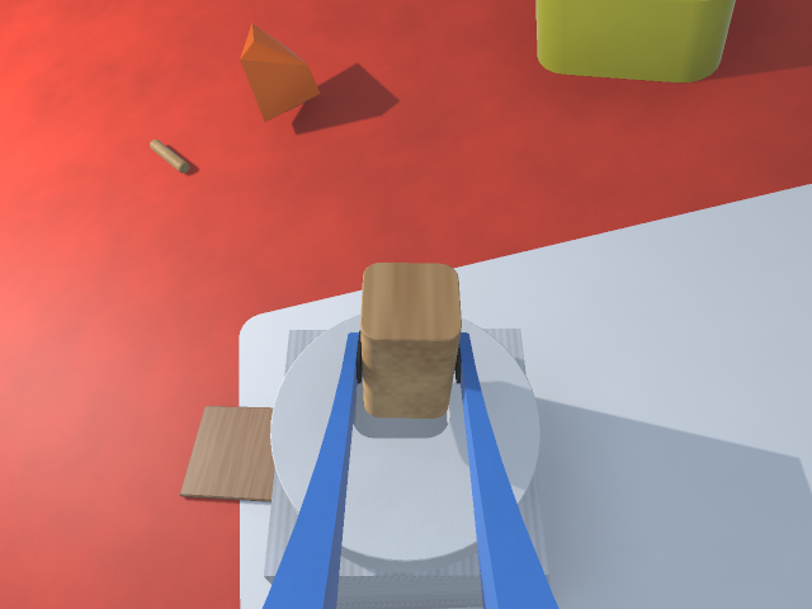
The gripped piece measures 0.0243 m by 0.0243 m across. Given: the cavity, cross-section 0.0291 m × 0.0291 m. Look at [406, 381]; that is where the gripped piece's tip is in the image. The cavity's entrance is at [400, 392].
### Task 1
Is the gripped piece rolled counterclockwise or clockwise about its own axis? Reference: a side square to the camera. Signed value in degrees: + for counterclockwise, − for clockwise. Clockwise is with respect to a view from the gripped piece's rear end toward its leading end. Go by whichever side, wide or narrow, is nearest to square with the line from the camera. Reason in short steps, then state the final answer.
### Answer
Across its leading end, its midline runs from [364, 381] to [447, 382]
Square to the camera, that would run from [365, 379] to [447, 384]
So it's rolled about 3° counterclockwise
Final answer: 3
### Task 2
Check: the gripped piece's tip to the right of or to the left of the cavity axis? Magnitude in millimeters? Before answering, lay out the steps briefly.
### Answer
Leading end at [406, 381], cavity at [400, 392]
Gap along the axis ≈ 8.1 mm
Pushed straight in, it lands at [406, 393]
Its miss has a component of 5.6 px right
Scale that way ≈ 3.29 px/mm
Offset = 5.6 / 3.29 = 1.7 mm
Final answer: Right, 1.7 mm
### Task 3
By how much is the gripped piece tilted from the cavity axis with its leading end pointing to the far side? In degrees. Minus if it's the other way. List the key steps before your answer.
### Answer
If it were straight, the gripped piece would be seen about 26° from end-on
It's seen about 31° from end-on
Its rear end leans 31 - 26 = 5° to the far side, so its leading end points to the near side
Final answer: -5
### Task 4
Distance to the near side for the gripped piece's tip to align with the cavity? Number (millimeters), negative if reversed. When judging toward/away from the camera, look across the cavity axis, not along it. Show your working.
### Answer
Leading end at [406, 381], cavity at [400, 392]
Gap along the axis ≈ 8.1 mm
Pushed straight in, it lands at [406, 393]
Its miss has a component of 0.7 px to the near side
Scale that way ≈ 3.01 px/mm
Offset = 0.7 / 3.01 = 0.2 mm
Final answer: -0.2
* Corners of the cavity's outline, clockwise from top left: [354, 350], [446, 350], [450, 438], [350, 438]
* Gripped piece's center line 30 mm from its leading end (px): [409, 321]
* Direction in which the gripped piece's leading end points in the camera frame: [-0.03, 0.61, 0.79]
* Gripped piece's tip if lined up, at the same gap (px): [400, 380]
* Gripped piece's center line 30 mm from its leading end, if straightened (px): [406, 329]
